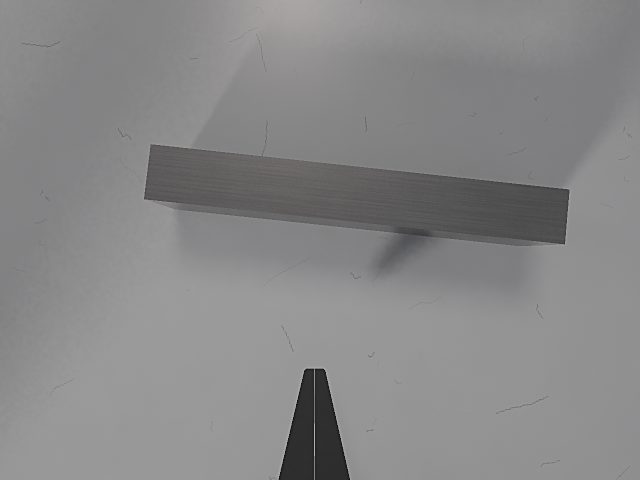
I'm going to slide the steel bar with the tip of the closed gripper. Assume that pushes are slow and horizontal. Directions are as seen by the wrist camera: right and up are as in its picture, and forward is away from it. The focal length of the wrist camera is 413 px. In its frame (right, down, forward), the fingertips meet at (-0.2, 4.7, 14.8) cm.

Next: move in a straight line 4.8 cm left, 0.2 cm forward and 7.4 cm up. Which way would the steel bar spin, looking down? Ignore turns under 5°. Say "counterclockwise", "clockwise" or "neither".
clockwise

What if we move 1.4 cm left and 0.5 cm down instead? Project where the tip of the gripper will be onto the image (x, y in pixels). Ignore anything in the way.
(275, 386)

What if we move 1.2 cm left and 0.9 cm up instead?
(280, 347)
